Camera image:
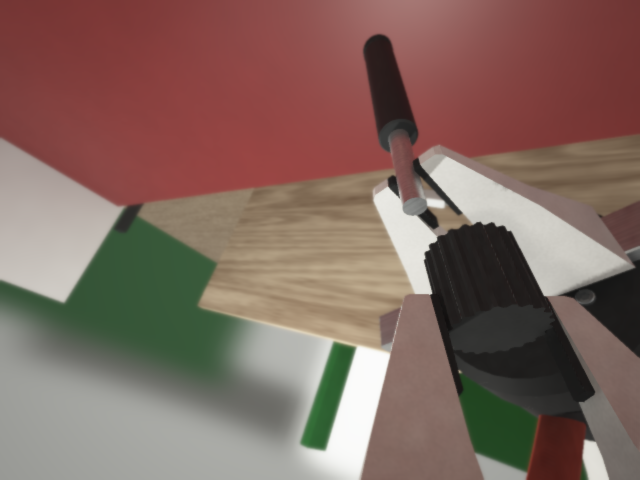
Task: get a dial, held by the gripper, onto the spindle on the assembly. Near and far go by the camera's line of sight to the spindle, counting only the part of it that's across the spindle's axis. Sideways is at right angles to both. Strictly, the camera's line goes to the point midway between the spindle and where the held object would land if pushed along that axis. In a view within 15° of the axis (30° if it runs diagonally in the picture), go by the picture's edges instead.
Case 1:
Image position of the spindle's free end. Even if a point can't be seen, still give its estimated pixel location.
(414, 206)
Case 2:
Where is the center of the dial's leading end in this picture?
(468, 252)
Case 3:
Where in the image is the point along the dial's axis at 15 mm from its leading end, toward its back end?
(487, 304)
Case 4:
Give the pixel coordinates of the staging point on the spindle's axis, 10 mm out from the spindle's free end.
(422, 237)
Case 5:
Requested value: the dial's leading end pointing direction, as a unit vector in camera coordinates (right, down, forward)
[-0.01, -0.75, 0.66]
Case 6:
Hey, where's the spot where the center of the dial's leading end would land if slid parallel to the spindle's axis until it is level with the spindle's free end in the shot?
(461, 233)
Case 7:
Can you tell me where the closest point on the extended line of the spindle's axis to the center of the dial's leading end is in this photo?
(419, 225)
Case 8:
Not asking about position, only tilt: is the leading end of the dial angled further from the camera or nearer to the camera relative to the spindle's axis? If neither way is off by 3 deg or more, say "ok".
ok
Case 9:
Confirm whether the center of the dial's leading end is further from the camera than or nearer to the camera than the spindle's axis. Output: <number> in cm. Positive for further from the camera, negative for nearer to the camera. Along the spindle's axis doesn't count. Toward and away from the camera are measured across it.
+1.43
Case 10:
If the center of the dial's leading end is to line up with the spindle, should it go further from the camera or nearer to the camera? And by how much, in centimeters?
1.43 cm nearer
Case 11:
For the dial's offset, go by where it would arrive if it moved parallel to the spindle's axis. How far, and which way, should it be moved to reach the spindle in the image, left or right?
8.9 mm left
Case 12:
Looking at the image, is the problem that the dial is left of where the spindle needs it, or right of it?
It's right of it.
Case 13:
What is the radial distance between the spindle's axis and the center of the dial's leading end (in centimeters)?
1.69
